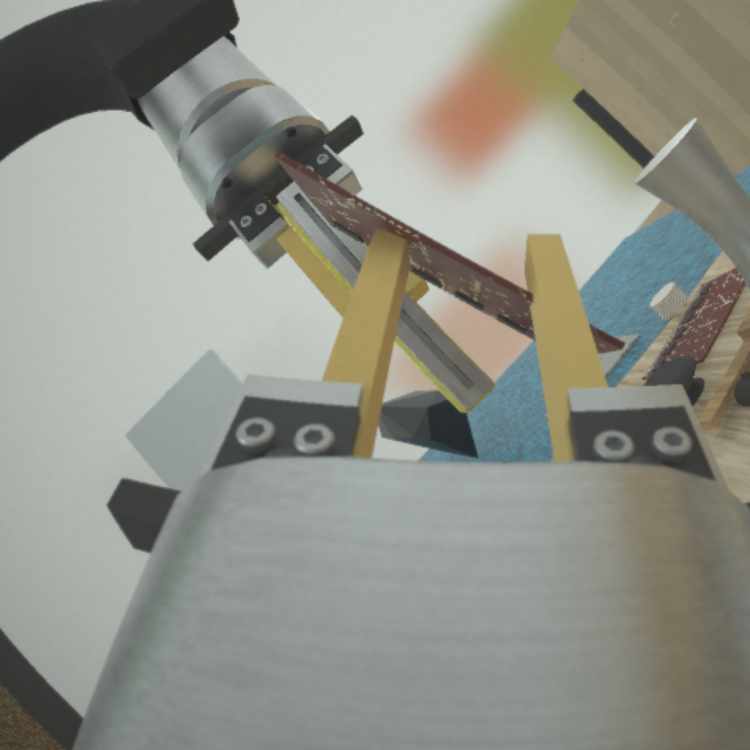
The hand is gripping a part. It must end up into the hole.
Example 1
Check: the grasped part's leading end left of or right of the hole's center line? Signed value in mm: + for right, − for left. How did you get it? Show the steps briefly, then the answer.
Leading end at (447, 290), hole at (377, 287)
Gap along the axis ≈ 8.6 mm
Pushed straight in, it lands at (446, 295)
Its miss has a component of 69.1 px right
Scale that way ≈ 3.01 px/mm
Offset = 69.1 / 3.01 = 23.0 mm
=> 23.0

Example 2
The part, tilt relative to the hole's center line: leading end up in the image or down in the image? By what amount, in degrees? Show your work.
Leading end at (447, 290)
50 mm back along its center line: (441, 257)
If it were straight, that would be at (457, 245)
The difference has a component of 12.3 px down in the image
At about 4.16 px/mm, that's 12.3 / 4.16 = 3.0 mm
Its rear end leans asin(3.0 / 50) = 3° that way, so its leading end points up in the image
=> 3 deg up

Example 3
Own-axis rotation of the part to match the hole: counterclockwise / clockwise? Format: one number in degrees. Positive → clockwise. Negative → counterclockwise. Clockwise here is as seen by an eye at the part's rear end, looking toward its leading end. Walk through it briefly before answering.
Across its leading end, its midline runs from (337, 227) to (564, 353)
Matched to the hole, that would run from (361, 198) to (541, 385)
So it's rolled about 17° counterclockwise
=> 17

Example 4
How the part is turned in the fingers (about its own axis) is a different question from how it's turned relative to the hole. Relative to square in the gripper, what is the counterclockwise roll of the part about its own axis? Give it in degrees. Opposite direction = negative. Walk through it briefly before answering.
Across its leading end, its midline runs from (337, 227) to (564, 353)
Square in the fingers, that would run from (318, 285) to (579, 292)
So it's rolled about 28° clockwise
=> -28

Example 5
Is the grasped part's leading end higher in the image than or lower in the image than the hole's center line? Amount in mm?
1.9 mm lower

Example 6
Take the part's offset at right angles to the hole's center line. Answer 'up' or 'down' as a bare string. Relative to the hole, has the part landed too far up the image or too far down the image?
down

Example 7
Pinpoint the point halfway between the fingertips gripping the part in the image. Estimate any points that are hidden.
(467, 250)

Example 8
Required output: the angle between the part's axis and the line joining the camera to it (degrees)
9
